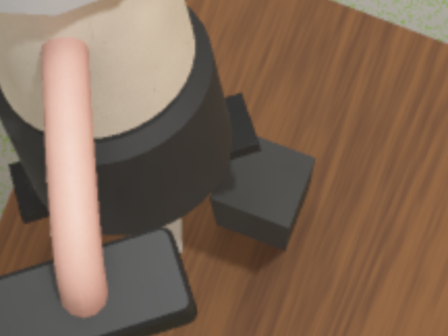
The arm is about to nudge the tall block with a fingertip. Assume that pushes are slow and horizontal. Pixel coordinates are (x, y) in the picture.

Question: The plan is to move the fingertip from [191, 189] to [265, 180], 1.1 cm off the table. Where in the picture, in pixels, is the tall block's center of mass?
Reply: [262, 193]

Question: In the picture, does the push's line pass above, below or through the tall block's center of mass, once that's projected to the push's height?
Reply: Above it

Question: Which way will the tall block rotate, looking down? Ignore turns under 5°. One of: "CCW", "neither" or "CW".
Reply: CW
